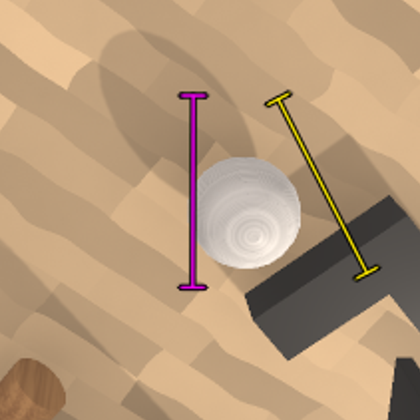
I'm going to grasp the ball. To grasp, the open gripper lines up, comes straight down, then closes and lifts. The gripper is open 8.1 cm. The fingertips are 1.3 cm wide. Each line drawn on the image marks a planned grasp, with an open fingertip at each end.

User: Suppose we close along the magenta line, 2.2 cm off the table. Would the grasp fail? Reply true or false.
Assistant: true
